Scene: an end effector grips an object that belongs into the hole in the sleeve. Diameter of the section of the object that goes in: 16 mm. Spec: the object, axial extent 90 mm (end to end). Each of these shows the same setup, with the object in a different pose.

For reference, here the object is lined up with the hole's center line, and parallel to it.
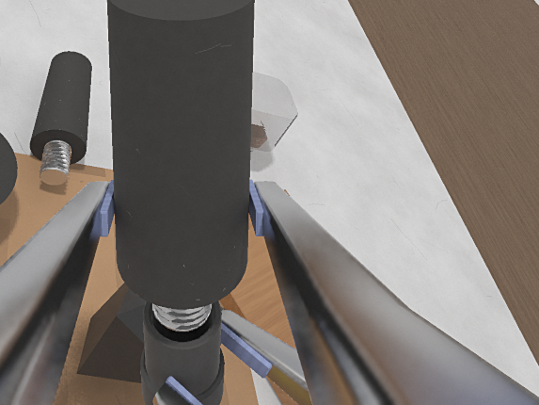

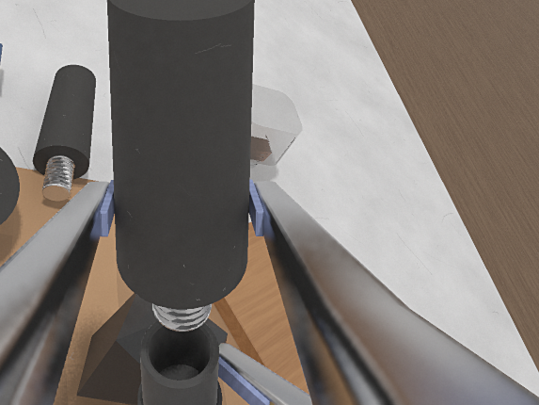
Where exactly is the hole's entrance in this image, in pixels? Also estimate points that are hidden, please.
(179, 348)

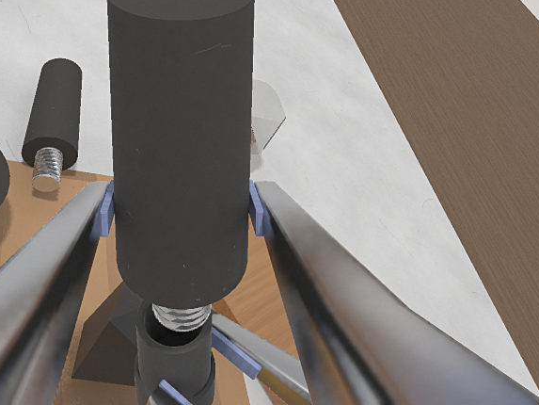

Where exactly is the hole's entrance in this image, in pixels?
(173, 317)

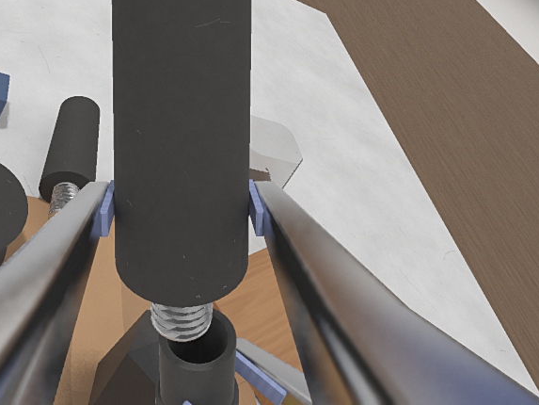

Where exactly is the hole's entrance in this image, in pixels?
(197, 334)

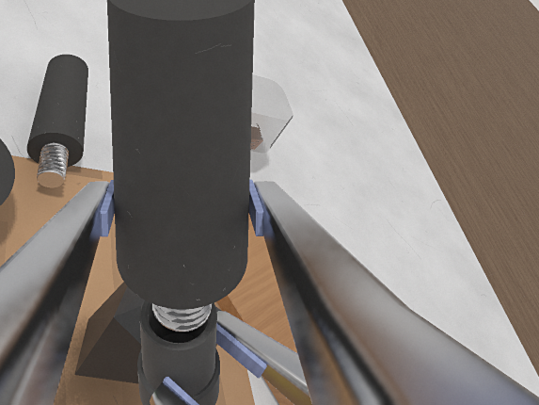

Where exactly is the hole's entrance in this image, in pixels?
(178, 313)

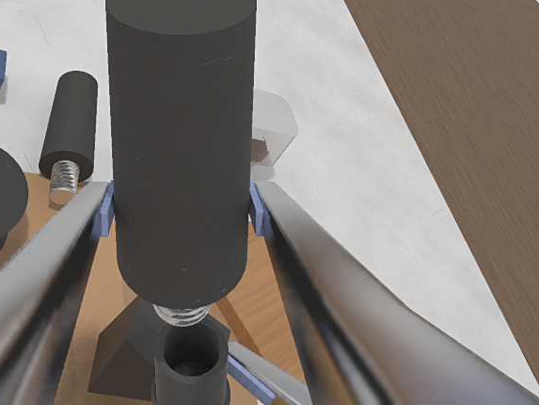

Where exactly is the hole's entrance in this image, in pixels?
(191, 346)
